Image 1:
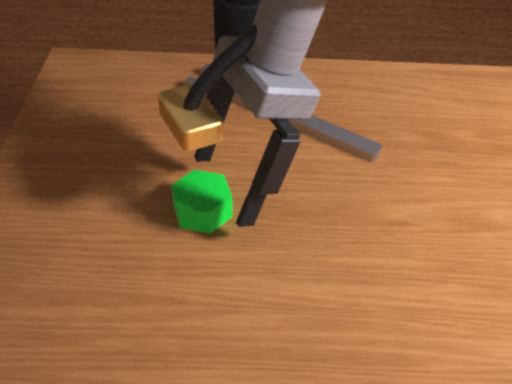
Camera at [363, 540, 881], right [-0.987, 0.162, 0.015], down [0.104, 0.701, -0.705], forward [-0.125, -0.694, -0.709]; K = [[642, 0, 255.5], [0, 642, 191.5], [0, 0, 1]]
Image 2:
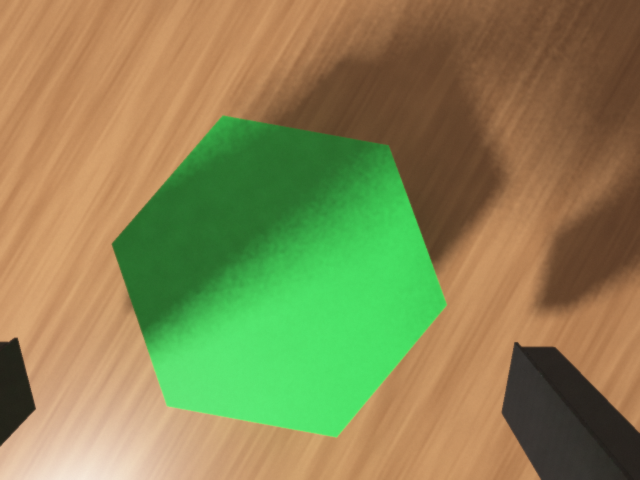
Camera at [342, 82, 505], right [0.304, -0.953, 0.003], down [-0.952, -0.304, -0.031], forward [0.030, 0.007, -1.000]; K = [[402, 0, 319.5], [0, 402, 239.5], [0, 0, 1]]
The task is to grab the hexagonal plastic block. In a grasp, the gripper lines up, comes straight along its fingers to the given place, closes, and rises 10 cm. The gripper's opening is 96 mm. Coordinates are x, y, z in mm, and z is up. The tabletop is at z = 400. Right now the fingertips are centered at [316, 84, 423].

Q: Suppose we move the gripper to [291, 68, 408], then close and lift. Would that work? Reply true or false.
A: false
